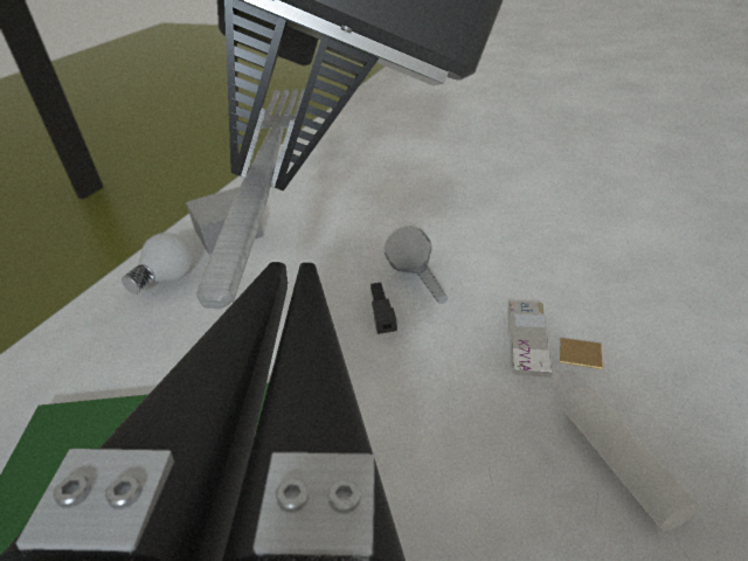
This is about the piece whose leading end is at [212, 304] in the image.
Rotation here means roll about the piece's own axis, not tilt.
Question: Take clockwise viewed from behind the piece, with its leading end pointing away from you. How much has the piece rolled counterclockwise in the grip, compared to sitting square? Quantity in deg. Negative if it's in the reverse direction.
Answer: -24.5
